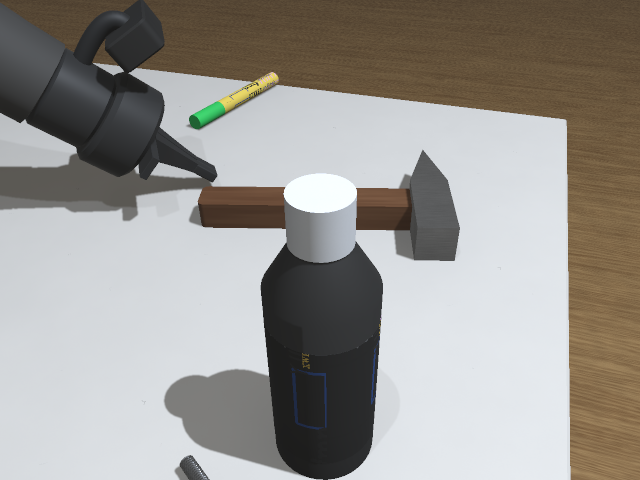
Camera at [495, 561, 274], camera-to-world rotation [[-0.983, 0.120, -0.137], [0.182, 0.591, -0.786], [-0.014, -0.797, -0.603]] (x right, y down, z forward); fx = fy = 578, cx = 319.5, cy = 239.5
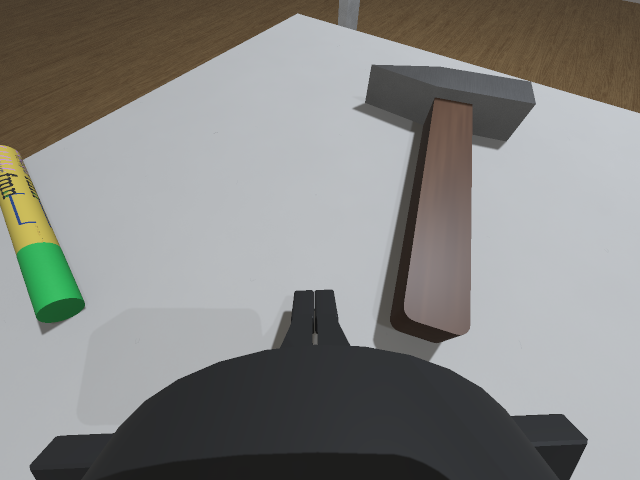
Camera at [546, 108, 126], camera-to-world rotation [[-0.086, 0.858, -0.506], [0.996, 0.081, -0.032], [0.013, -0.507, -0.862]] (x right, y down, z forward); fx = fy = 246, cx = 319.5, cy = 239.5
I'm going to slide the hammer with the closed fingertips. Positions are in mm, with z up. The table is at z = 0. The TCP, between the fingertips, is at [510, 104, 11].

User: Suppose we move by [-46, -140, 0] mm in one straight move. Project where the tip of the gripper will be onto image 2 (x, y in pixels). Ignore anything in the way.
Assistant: [85, 199]

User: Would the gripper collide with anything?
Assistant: No

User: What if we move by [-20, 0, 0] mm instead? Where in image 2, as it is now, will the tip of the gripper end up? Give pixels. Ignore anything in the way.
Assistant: [318, 259]

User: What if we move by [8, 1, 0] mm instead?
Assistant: [314, 314]
